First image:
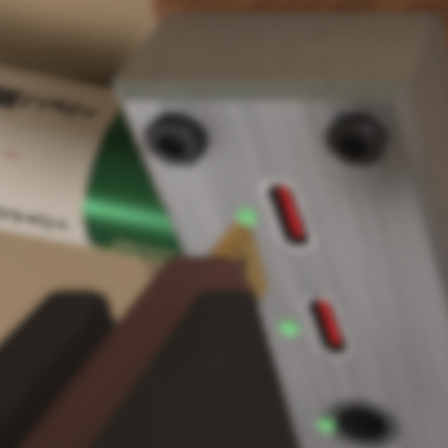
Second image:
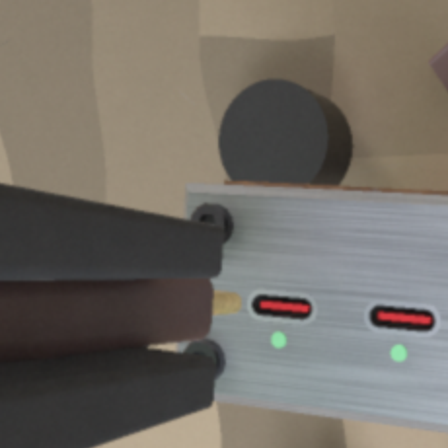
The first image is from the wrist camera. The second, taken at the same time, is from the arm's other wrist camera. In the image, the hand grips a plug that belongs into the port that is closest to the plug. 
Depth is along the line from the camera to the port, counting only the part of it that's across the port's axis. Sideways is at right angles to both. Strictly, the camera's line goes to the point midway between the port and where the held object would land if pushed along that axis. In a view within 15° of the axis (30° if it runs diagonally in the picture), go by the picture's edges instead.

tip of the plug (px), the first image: (249, 257)
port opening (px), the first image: (288, 215)
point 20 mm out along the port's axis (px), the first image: (208, 362)
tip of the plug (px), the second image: (214, 300)
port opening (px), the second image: (281, 306)
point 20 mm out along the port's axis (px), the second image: (196, 317)
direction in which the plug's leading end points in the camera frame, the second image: [0.42, 0.00, 0.91]
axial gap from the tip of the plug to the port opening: 10.3 mm
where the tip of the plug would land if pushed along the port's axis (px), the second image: (255, 296)
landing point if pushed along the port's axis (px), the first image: (288, 187)
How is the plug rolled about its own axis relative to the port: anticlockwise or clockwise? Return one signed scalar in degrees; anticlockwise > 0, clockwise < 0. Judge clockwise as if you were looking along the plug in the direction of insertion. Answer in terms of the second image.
0
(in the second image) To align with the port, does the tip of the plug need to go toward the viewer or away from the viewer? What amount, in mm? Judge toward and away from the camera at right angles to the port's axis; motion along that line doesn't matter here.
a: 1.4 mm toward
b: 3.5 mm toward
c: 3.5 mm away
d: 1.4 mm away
b
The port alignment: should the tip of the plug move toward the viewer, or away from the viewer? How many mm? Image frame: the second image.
3.5 mm toward
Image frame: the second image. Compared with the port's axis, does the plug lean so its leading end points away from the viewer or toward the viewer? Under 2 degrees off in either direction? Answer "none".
toward
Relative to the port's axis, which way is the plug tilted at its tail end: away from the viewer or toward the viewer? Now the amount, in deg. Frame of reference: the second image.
7 degrees away
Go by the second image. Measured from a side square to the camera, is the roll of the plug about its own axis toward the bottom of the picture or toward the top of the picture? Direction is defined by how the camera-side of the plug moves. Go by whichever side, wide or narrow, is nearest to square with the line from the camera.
down
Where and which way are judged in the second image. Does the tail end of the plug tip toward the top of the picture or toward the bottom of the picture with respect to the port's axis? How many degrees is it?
2 degrees up
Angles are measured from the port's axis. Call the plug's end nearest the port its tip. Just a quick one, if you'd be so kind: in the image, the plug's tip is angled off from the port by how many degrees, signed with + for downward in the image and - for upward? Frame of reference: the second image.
+2°
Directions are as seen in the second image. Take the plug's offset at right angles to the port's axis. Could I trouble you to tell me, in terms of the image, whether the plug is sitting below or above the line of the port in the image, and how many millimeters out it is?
Above, 1.7 mm
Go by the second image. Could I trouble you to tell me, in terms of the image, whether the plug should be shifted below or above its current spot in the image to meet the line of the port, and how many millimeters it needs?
Below, 1.7 mm
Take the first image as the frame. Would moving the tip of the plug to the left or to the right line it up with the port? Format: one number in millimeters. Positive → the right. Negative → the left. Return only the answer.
1.3
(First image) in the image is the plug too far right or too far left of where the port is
too far left
